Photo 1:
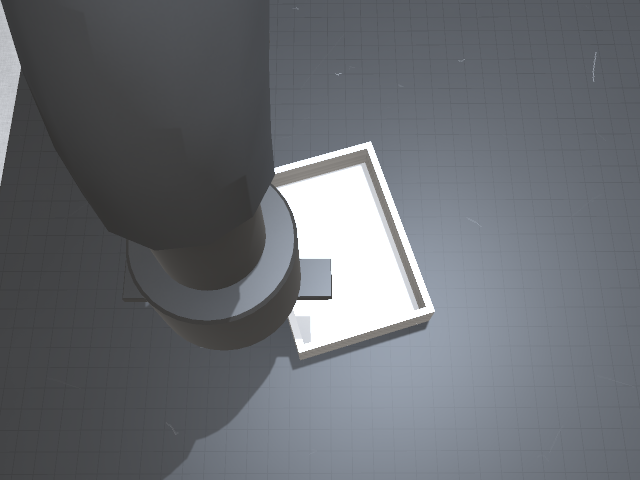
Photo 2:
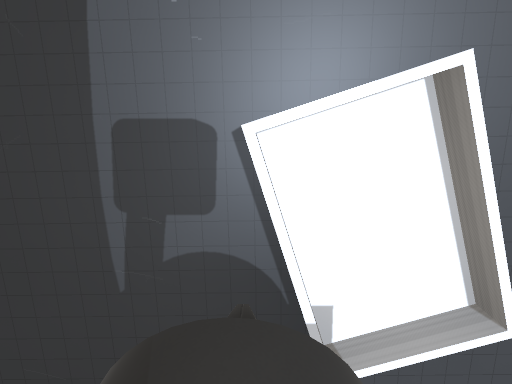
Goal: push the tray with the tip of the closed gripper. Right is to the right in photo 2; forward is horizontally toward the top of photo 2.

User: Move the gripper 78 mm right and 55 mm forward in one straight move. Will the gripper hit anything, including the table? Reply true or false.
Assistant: true
